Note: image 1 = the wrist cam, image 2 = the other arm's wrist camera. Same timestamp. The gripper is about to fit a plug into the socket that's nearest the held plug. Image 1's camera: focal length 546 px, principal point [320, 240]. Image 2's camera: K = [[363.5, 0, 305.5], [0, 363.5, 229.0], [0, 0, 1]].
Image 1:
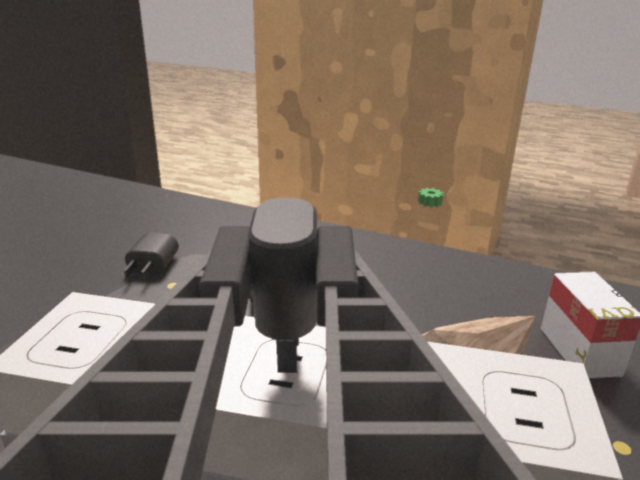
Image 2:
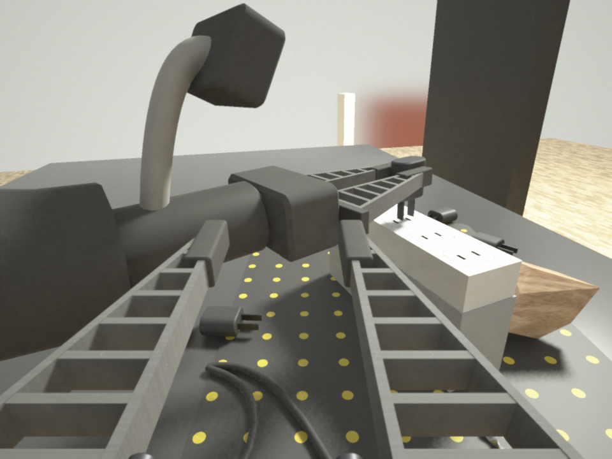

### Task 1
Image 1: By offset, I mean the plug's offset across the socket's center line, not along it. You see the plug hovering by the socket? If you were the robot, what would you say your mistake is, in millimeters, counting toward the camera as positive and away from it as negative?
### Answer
-3.4 mm

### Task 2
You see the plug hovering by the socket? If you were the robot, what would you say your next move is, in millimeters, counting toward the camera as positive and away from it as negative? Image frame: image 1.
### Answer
+3.4 mm

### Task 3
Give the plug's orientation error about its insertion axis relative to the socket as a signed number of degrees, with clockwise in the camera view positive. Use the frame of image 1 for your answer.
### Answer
-12°

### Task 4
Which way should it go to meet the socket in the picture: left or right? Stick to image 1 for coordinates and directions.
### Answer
Left

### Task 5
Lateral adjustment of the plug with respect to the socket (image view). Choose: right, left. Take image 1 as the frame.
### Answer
Left
